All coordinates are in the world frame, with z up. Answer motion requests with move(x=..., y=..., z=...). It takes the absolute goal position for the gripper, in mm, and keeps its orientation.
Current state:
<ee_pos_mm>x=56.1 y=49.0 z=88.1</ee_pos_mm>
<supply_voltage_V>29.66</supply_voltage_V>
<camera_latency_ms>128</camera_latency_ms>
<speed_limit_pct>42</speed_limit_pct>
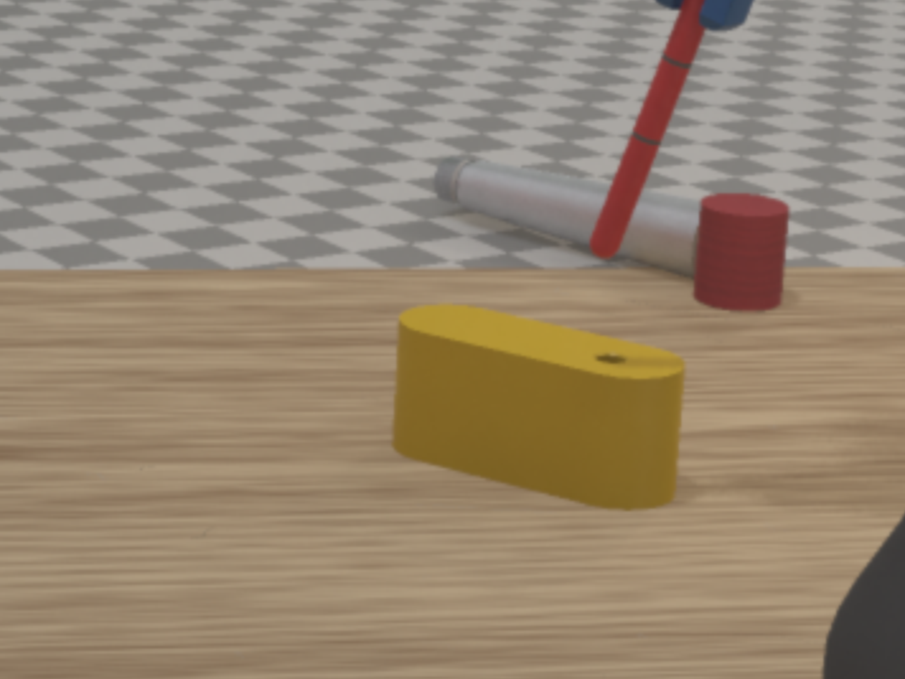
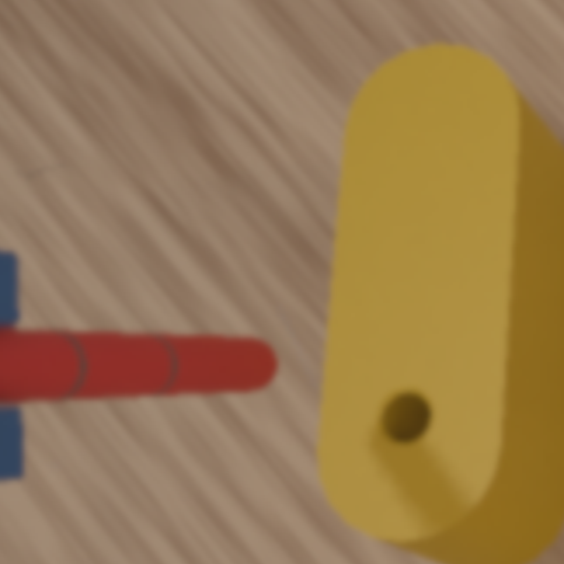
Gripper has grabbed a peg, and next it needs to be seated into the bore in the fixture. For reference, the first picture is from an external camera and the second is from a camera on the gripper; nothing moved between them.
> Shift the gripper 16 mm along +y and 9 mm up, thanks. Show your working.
Now at x=56.1 y=49.0 z=88.1
Move by x=0.0 y=16.0 z=9.0
x: 56.1 + 0.0 = 56.1
y: 49.0 + 16.0 = 65.0
z: 88.1 + 9.0 = 97.1
Answer: move(x=56.1, y=65.0, z=97.1)
